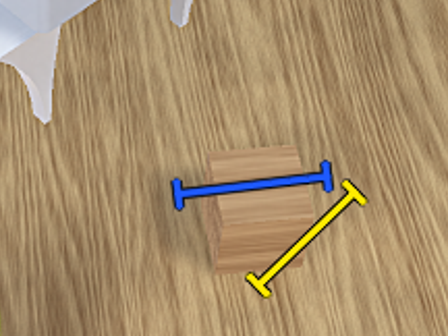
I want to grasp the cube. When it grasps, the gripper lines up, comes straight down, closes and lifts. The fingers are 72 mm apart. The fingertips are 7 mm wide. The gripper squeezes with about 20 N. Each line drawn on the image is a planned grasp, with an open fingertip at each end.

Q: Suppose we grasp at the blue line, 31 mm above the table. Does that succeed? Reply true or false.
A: true
